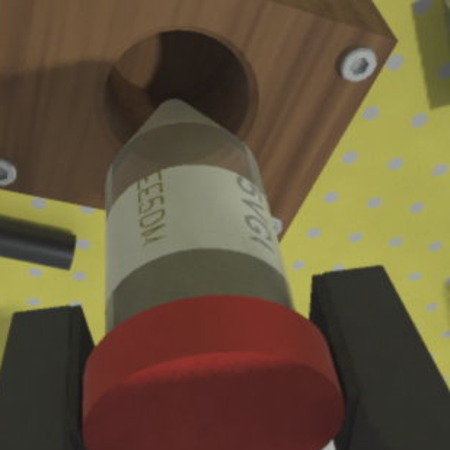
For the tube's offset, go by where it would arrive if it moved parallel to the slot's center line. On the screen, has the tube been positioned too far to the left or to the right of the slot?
It has been positioned too far to the left.
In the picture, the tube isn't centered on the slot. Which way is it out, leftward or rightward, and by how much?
Leftward, 0.9 mm
